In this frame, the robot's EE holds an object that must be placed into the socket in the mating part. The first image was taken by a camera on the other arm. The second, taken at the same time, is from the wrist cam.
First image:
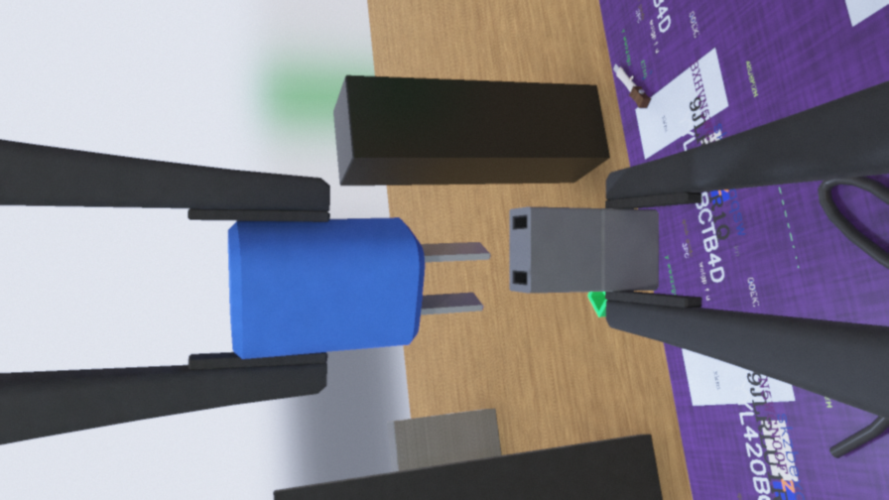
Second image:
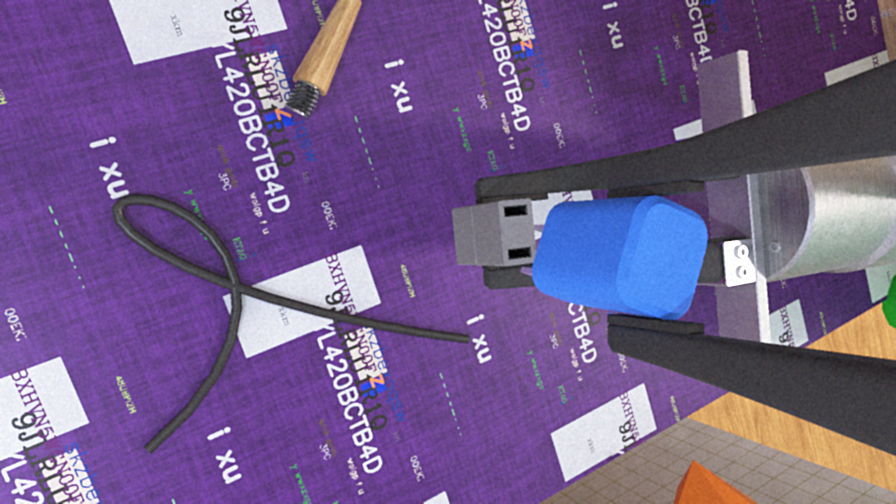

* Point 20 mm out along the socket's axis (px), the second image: (554, 229)
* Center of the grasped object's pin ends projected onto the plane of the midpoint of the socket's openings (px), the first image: (519, 275)
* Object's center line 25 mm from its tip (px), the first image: (373, 282)
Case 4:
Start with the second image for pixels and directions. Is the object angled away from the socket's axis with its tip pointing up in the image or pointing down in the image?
Up
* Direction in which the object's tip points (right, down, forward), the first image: [0.95, -0.04, 0.32]
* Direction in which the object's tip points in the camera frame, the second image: [-0.41, -0.03, 0.91]
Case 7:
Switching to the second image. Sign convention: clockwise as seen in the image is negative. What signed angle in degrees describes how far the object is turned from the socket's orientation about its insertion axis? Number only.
-24
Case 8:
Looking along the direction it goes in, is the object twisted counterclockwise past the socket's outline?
No.
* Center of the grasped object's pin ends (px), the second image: (535, 251)
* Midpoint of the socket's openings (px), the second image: (517, 232)
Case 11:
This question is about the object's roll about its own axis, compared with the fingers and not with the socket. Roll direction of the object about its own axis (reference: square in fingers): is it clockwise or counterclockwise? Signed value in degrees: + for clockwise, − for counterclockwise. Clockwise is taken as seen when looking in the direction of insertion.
18
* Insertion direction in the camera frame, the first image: [0.95, 0.00, 0.32]
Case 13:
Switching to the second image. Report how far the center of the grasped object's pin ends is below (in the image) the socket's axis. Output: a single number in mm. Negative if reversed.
5.9
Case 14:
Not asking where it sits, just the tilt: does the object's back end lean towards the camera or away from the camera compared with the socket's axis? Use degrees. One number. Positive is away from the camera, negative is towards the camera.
0
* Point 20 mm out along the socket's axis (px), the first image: (436, 249)
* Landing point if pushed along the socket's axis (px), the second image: (519, 251)
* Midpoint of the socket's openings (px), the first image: (519, 249)
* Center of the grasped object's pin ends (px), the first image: (482, 276)
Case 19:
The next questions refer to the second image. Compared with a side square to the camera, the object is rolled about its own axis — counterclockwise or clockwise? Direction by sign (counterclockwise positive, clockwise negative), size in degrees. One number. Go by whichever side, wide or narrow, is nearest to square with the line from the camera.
-15
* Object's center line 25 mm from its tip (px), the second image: (587, 254)
